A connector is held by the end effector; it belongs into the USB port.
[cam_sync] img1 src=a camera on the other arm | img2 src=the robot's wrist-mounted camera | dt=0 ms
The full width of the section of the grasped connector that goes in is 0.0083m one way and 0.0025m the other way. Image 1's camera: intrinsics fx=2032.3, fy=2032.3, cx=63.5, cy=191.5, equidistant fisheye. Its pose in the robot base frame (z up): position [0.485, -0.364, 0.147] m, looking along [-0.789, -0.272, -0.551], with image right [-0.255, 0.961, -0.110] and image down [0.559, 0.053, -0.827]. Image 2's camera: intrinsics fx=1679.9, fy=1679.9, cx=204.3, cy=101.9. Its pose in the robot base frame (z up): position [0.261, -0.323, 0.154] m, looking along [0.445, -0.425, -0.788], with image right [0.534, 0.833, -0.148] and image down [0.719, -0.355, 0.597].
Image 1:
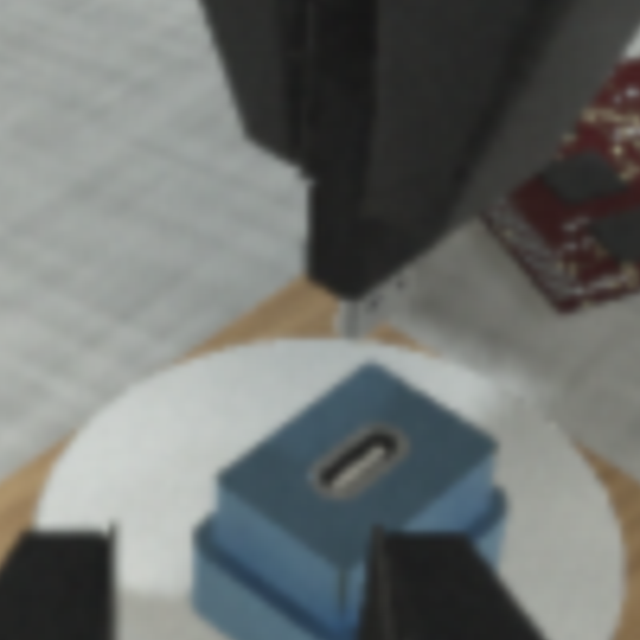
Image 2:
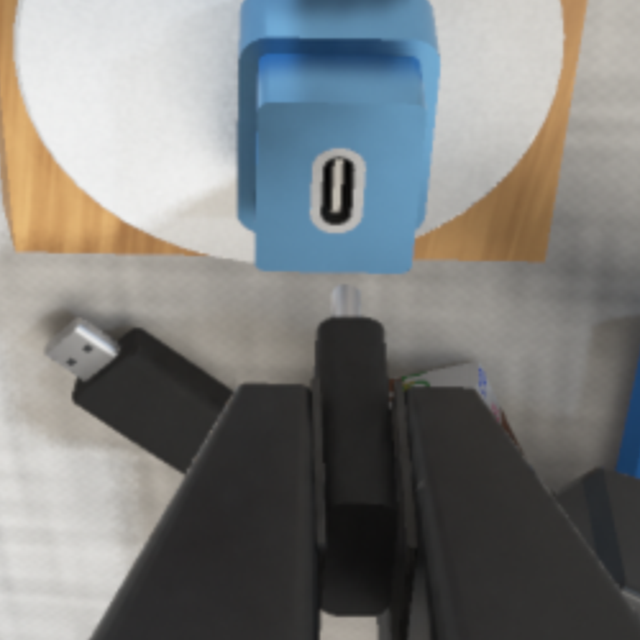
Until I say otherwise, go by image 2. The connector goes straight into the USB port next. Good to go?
Yes. It's lined up and straight, so guide it straight in.
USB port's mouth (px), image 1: (359, 461)
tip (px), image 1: (373, 316)
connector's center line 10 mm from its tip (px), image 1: (382, 225)
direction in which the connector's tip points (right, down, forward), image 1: [0.03, 0.78, 0.62]
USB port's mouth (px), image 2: (337, 191)
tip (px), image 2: (344, 315)
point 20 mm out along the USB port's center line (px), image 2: (345, 334)
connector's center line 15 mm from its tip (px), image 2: (350, 440)
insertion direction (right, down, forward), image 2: [0.03, -0.60, 0.80]
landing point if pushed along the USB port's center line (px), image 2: (337, 191)
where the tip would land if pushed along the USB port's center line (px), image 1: (359, 461)
